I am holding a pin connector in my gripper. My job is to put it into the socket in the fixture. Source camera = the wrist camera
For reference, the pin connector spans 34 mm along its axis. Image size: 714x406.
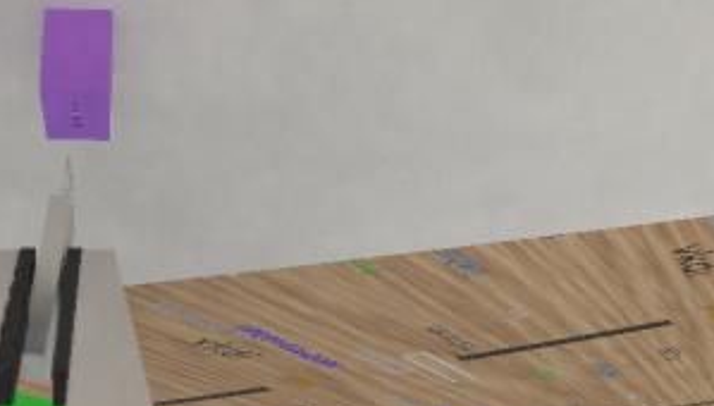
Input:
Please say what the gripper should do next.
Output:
Swing the pin connector's tail end 6.7° right and 6.9° away from the camera, pivoting on its tip. Move the pin connector 2.1 mm away from the camera. Then push it straight in.
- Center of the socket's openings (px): [76, 115]
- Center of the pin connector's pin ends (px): [70, 171]
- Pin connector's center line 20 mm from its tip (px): [50, 283]
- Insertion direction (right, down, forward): [0.03, -0.94, 0.34]
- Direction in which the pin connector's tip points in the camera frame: [0.13, -0.88, 0.46]
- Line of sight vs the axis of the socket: 63.3°
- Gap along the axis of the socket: 11.0 mm
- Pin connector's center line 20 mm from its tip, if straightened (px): [65, 290]
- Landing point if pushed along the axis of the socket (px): [74, 109]
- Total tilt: 9.6°
